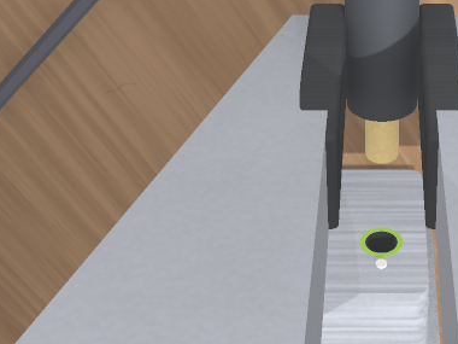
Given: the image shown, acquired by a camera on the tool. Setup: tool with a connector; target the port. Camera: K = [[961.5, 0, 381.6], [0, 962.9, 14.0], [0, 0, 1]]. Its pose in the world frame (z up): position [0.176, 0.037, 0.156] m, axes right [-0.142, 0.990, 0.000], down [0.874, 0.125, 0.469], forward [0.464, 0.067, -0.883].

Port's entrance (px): [381, 242]
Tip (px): [382, 157]
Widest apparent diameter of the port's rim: 32 px
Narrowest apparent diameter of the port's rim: 22 px
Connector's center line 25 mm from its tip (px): [382, 25]
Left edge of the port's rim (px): [365, 242]
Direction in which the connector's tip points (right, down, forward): [0.00, 0.88, 0.47]
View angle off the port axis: 49°
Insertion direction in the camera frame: [0.00, 0.88, 0.47]
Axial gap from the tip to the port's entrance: 20.4 mm
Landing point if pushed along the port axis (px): [382, 251]
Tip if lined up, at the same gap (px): [381, 148]
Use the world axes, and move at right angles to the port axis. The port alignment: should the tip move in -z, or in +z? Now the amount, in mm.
-z, 2.5 mm
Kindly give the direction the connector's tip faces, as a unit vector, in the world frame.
[0.99, 0.14, 0.00]
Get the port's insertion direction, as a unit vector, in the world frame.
[0.99, 0.14, 0.00]
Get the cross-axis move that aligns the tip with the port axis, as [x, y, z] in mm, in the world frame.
[0.0, -0.1, -2.5]
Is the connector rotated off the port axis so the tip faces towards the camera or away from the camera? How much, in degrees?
0°
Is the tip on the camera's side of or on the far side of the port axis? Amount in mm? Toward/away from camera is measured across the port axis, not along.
Camera's side, 2.5 mm
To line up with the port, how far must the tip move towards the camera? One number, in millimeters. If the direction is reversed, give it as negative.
-2.5
